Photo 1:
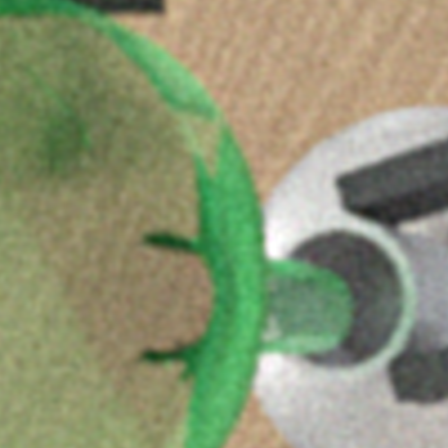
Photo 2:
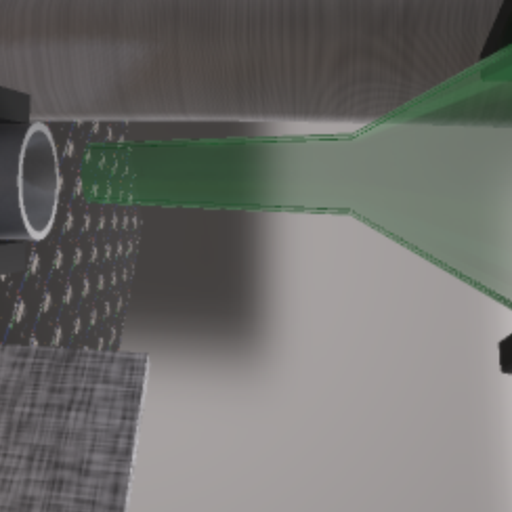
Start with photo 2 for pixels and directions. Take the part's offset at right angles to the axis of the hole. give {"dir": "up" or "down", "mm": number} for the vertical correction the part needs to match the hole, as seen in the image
{"dir": "down", "mm": 1.6}
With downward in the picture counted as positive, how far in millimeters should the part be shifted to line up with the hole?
+1.6 mm
